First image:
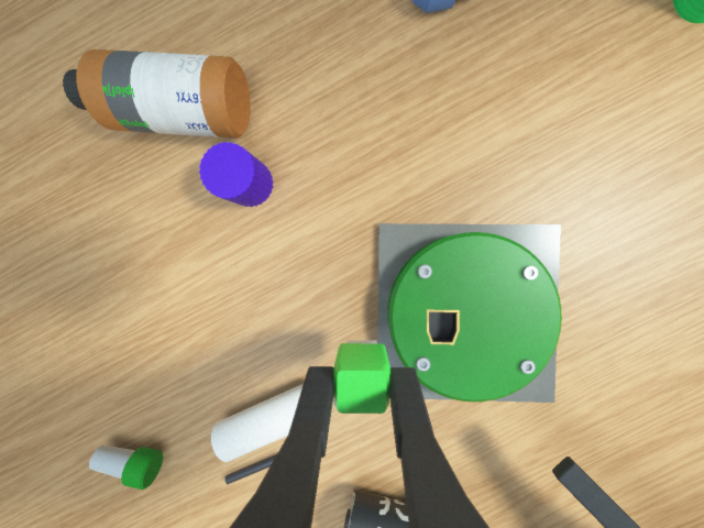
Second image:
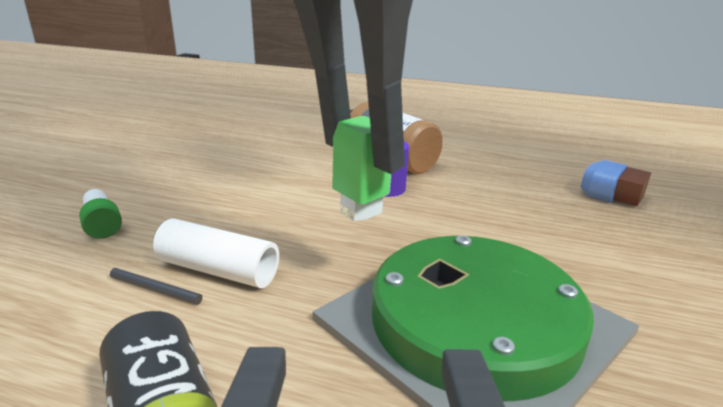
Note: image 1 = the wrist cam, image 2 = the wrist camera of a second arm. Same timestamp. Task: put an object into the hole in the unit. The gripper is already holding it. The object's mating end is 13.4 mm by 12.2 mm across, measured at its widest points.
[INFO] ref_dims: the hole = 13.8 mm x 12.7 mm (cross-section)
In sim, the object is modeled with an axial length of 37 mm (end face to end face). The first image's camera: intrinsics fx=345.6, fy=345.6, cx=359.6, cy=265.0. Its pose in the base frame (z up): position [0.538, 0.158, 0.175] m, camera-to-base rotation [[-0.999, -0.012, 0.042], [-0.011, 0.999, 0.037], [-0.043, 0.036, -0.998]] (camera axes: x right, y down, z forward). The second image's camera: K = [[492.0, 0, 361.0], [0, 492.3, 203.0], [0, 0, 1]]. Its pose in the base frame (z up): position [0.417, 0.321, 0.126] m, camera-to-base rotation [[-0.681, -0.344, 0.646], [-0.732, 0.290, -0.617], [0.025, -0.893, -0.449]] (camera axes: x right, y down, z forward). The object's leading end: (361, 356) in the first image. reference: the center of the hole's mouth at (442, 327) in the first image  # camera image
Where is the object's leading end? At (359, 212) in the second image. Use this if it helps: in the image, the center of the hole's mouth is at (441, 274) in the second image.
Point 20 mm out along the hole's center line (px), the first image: (452, 338)
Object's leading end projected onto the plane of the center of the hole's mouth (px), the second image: (358, 244)
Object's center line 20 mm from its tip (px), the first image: (361, 373)
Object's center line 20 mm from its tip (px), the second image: (361, 166)
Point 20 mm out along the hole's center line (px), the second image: (446, 228)
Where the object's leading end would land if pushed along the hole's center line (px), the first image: (362, 346)
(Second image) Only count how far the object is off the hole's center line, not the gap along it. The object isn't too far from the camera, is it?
Yes, it is.
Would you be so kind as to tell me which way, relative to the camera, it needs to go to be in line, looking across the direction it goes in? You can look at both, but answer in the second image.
Toward the camera
